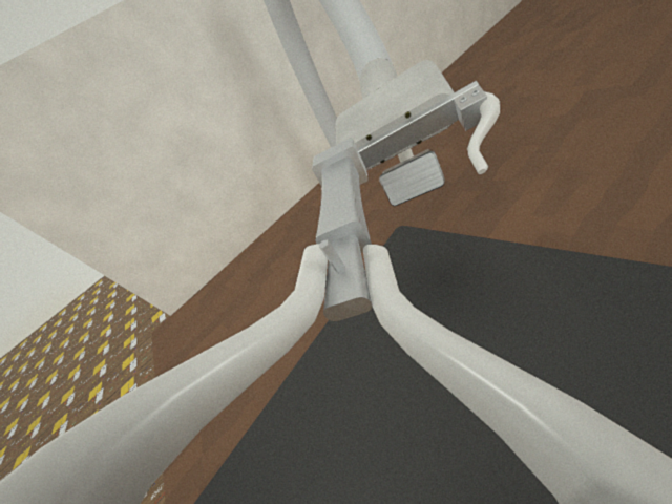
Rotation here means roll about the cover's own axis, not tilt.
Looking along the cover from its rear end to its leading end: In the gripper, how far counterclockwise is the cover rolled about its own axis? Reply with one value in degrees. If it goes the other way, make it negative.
26
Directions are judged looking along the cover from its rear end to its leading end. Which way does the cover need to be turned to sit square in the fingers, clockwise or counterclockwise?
Clockwise
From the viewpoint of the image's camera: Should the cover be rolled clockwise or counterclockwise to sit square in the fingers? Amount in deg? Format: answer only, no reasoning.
Clockwise, 26°
